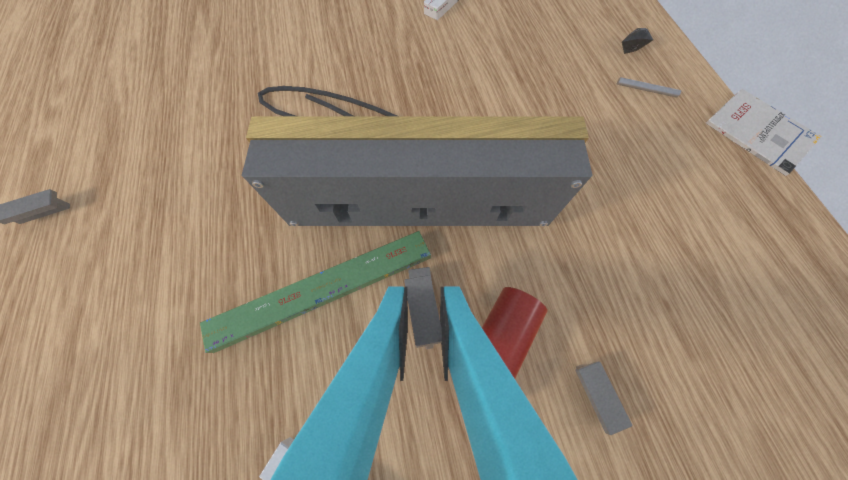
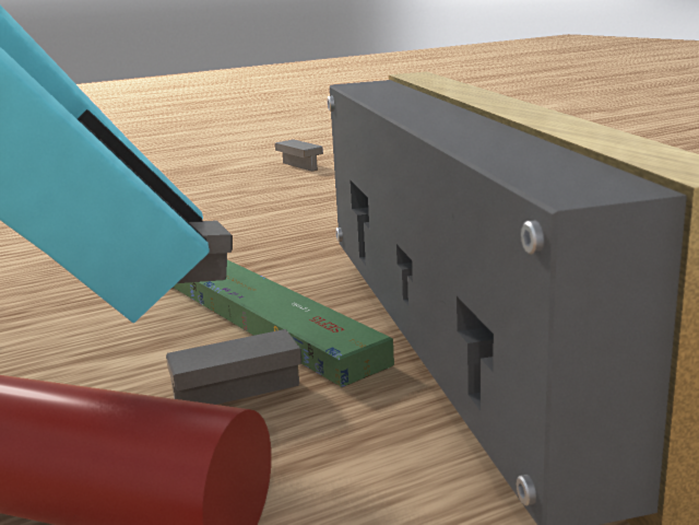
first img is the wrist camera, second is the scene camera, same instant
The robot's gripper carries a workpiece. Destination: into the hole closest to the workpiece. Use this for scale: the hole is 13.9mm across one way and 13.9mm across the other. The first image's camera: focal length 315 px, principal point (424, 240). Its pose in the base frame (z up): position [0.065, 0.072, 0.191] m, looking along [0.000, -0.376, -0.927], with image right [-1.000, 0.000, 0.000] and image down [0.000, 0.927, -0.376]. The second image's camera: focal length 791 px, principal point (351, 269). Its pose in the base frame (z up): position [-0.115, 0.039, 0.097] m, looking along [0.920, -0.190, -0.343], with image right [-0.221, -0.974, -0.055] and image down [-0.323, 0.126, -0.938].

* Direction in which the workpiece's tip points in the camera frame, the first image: [-0.19, -0.85, 0.49]
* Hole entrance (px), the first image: (423, 213)
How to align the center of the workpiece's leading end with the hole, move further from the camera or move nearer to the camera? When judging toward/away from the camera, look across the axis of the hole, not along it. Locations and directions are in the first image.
Further
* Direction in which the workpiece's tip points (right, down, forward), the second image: [0.91, -0.06, 0.40]
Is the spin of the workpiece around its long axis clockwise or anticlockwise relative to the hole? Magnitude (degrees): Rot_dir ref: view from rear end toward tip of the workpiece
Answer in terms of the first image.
0°
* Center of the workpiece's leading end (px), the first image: (417, 281)
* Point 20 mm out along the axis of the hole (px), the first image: (423, 245)
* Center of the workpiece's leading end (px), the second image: (225, 252)
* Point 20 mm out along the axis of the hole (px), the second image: (327, 288)
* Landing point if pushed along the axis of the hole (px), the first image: (418, 204)
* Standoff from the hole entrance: 43.7 mm
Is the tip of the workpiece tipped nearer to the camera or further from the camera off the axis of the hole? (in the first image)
Further
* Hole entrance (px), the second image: (404, 277)
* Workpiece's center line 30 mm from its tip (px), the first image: (429, 342)
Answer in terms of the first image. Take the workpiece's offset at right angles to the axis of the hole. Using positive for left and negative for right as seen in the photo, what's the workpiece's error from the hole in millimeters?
+3.1 mm
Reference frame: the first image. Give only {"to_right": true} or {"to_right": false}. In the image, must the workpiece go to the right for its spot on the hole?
{"to_right": true}
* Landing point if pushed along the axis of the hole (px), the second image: (400, 231)
